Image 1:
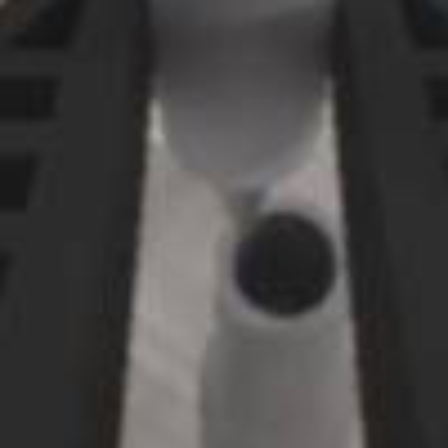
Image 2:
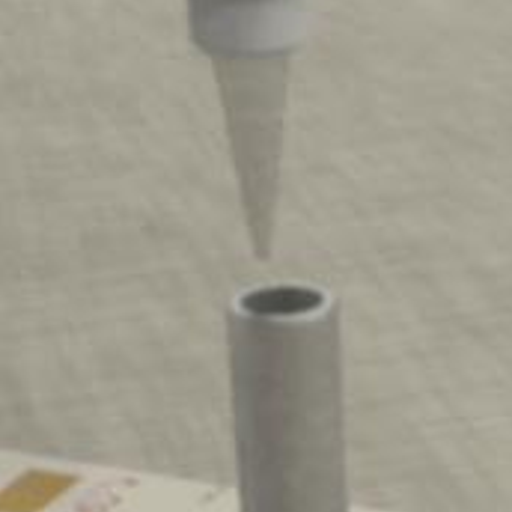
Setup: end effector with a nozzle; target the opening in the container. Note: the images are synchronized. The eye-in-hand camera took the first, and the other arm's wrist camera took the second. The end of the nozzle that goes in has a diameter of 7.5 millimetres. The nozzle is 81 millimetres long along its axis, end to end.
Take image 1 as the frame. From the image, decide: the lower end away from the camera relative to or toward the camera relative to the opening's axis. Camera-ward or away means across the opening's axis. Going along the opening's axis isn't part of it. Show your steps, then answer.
Image 1: lower end at [241, 229], opening at [284, 263]
Image 2: lower end at [262, 257], opening at [282, 300]
Let g be the gap along the axis, d the offset away from image 1's camera, and s the offset to the right in image 1
s ≈ -3.4 mm
In image 1 it looks 2.2 mm out along the axis: 0.33 g + 0.94 d + 0.03 s = 2.2
In image 2 it looks 4.4 mm out along the axis: 0.94 g + 0.26 d - 0.24 s = 4.4
Solving: g = 3.5 mm, d = 1.2 mm
Answer: Away

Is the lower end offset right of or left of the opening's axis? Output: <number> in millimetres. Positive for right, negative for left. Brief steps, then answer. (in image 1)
Lower end at [241, 229], opening at [284, 263]
Gap along the axis ≈ 3.4 mm
Pushed straight in, it lands at [241, 245]
Its miss has a component of 43.1 px left
Scale that way ≈ 12.66 px/mm
Offset = 43.1 / 12.66 = 3.4 mm
Answer: -3.4

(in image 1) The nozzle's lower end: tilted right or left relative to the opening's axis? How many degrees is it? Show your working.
Lower end at [241, 229]
30 mm back along its center line: [241, 58]
If it were straight, that would be at [241, 58]
The difference has a component of 0.0 px right
At about 15.5 px/mm, that's 0.0 / 15.5 = 0.0 mm
Its top leans asin(0.0 / 30) = 0° that way
Answer: 0°

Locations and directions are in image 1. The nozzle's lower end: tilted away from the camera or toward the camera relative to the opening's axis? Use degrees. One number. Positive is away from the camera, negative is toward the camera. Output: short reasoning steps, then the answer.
If it were straight, the nozzle would be seen about 20° from end-on
It's seen about 20° from end-on
Its top leans 20 - 20 = 0°
Answer: 0
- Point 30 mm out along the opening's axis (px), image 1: [293, 101]
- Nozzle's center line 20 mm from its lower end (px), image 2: [250, 60]
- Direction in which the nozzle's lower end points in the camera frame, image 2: [0.00, 0.92, 0.39]
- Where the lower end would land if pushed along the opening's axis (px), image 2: [264, 290]

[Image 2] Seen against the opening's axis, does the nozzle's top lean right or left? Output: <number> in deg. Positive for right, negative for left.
0
